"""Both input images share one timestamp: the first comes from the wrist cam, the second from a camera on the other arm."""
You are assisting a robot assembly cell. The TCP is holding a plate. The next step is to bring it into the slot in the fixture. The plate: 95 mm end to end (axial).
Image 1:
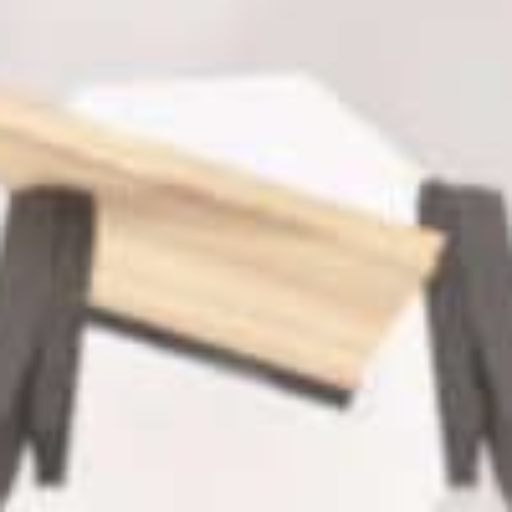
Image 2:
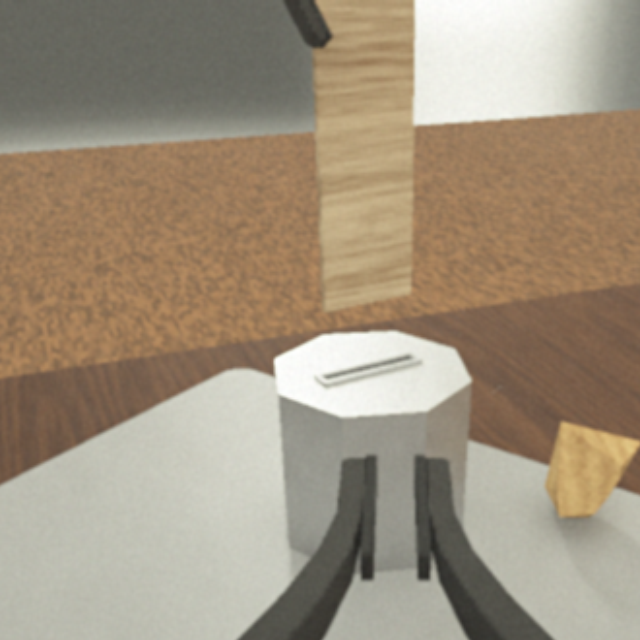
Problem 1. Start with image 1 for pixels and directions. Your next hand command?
It's lined up and straight, so push it straight in.
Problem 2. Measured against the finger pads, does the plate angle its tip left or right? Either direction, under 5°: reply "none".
none
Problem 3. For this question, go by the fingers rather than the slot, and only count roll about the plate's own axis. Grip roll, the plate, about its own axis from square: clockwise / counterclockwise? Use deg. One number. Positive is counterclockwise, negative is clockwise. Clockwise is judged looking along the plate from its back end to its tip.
-19
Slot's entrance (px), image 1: (215, 347)
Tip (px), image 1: (212, 331)
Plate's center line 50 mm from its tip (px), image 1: (205, 268)
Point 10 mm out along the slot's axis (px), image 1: (214, 339)
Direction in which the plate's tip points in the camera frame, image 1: [-0.01, 0.16, 0.99]
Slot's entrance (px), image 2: (369, 365)
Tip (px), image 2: (367, 301)
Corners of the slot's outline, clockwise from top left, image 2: (320, 374), (408, 353), (415, 357), (327, 379)
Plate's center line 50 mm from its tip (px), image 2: (366, 137)
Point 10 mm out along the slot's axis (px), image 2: (368, 337)
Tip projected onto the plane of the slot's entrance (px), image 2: (368, 365)
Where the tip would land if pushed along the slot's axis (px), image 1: (215, 351)
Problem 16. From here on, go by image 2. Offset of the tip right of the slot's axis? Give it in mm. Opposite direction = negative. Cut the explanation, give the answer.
0
